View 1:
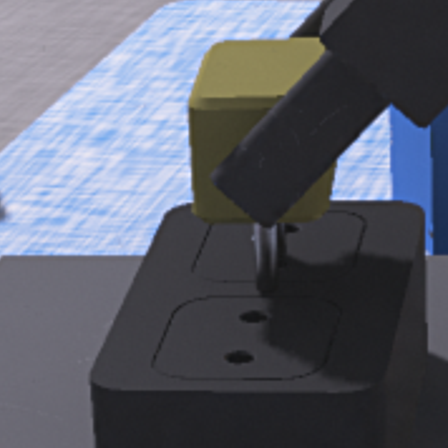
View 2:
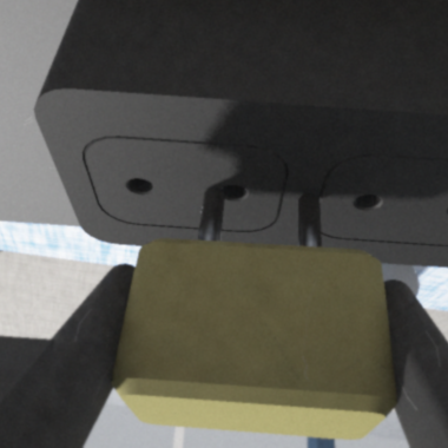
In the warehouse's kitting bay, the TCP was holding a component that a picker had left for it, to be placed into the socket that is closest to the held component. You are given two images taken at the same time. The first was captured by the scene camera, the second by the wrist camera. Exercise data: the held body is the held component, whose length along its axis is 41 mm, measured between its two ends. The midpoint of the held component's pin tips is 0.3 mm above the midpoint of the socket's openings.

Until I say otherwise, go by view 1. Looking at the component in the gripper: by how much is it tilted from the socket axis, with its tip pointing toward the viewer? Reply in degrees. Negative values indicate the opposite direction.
1

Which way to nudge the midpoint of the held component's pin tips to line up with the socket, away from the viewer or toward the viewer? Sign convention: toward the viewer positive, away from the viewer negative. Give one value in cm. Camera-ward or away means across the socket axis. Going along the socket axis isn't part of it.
-1.50

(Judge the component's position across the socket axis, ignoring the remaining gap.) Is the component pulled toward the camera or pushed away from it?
pulled

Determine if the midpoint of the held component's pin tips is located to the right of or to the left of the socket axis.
left

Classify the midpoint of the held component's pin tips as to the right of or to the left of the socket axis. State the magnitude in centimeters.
left, 0.20 cm

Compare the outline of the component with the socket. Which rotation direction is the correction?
Clockwise
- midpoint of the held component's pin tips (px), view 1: [271, 272]
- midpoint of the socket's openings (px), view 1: [280, 245]
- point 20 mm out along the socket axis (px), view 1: [276, 148]
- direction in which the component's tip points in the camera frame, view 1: [0.08, 0.90, 0.42]
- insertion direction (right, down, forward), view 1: [0.09, 0.90, 0.43]
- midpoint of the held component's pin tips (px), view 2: [261, 195]
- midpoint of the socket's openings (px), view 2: [187, 190]
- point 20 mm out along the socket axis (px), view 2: [174, 282]
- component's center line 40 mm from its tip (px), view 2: [251, 413]
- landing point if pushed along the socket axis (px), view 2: [261, 194]
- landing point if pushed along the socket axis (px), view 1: [271, 273]
